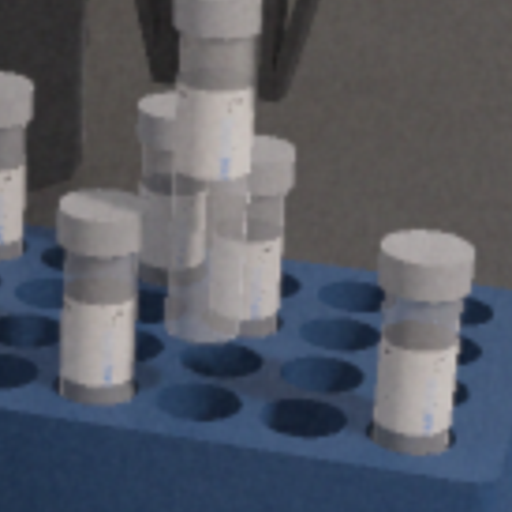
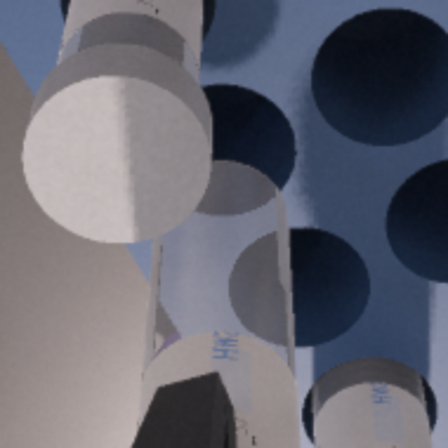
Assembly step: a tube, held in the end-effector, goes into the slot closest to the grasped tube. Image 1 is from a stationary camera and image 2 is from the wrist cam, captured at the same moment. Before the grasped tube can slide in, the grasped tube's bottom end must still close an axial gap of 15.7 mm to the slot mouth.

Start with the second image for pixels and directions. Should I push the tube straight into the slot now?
Yes. It's lined up and straight, so slide it straight in.

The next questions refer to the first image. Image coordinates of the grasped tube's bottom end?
(202, 331)

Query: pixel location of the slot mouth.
(198, 401)

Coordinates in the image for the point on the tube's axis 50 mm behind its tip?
(215, 95)

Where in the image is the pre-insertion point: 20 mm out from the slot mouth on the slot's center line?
(203, 311)

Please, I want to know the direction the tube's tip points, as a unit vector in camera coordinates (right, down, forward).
[-0.02, 0.93, 0.37]

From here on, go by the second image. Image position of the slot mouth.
(222, 151)

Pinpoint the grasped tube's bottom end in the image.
(221, 215)

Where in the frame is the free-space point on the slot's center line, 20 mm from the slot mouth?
(221, 234)

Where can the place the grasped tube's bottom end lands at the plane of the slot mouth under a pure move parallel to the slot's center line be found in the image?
(222, 151)

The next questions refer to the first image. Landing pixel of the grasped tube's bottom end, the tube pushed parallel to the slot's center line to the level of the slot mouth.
(198, 401)
